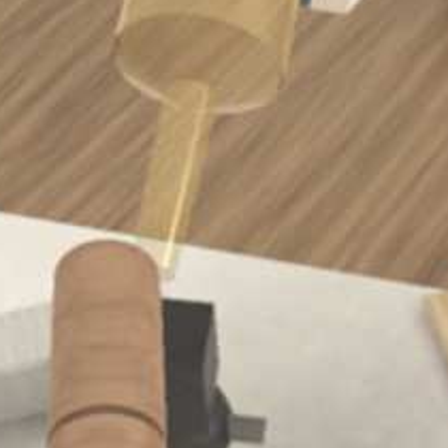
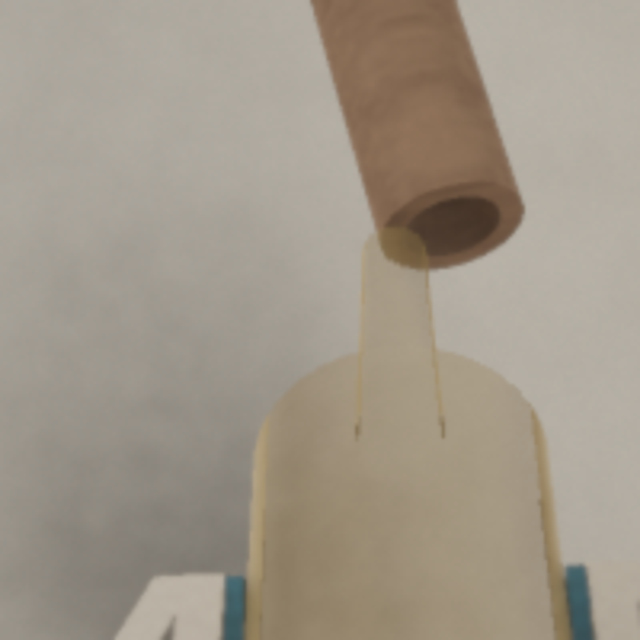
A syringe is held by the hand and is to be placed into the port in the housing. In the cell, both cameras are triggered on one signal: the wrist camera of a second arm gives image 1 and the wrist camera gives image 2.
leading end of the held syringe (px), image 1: [152, 272]
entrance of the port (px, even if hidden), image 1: [106, 279]
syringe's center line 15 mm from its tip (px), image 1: [186, 118]
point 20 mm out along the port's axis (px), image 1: [106, 134]
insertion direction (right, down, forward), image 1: [0.00, 0.74, -0.67]
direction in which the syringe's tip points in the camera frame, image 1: [-0.21, 0.93, -0.30]
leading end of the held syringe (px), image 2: [394, 253]
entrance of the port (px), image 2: [452, 226]
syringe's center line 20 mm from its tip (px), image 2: [401, 462]
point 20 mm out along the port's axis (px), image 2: [541, 517]
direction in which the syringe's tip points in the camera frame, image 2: [-0.02, -0.62, 0.79]
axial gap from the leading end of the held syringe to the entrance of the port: 1.0 mm
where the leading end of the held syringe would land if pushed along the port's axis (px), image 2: [390, 239]
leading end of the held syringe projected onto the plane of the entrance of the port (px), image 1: [152, 280]
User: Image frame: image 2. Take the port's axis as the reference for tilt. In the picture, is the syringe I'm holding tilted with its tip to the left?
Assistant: No
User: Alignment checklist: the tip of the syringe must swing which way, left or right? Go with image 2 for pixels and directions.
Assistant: left
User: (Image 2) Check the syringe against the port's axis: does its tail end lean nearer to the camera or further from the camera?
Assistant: nearer
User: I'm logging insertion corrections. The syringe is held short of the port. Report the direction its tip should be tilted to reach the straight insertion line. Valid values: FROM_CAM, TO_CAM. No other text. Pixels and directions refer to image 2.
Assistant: TO_CAM
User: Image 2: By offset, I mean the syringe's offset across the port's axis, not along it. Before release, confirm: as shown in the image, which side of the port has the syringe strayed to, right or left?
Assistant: Left
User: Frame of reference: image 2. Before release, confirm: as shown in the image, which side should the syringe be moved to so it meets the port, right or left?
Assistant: Right
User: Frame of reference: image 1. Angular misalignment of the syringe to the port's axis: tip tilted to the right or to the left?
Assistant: left
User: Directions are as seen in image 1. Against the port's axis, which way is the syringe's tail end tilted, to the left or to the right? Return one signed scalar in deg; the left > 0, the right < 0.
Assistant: -13
